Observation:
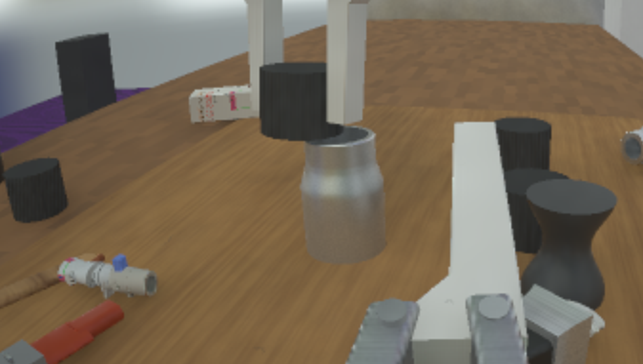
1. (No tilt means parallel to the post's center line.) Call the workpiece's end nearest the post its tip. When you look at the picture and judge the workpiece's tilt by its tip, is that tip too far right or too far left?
The tip is too far left.
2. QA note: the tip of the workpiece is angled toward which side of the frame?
Left
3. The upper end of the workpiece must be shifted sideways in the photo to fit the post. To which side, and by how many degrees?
Left, 3.5°
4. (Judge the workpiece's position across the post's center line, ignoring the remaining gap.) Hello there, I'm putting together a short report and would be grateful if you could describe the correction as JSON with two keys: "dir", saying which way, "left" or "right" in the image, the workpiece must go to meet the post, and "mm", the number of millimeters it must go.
{"dir": "right", "mm": 16}
